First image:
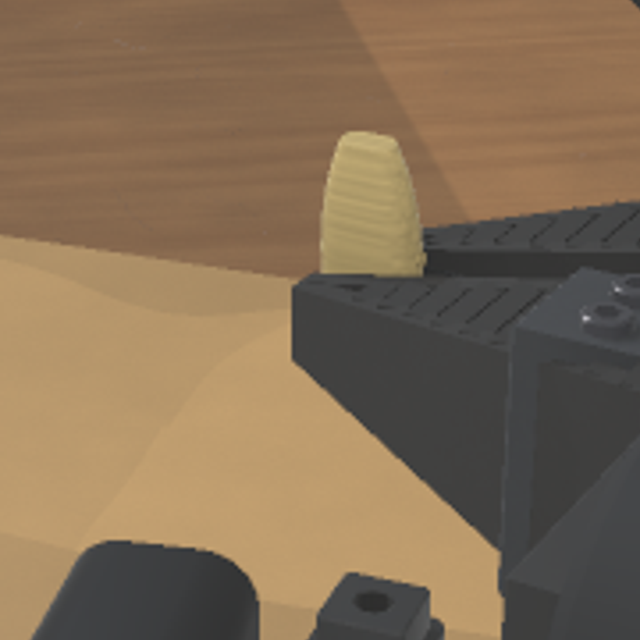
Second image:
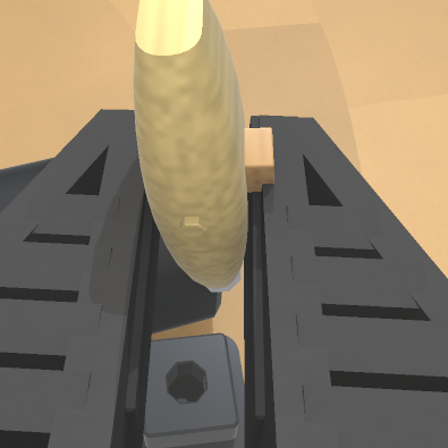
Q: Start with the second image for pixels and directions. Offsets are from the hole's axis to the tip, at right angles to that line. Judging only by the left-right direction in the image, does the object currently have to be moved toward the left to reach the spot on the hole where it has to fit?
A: Yes

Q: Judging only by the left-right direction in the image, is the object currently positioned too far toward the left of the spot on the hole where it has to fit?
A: No

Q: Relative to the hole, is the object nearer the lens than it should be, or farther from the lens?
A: Farther

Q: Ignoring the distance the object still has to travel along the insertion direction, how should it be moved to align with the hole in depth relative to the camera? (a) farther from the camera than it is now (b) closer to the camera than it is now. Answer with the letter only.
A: b

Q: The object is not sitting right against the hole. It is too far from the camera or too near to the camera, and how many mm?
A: Too far from the camera, by 2.0 mm.

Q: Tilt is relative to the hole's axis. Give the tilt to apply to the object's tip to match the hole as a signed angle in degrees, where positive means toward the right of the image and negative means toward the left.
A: -7°

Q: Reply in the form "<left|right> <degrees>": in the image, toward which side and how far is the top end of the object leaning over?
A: left 7
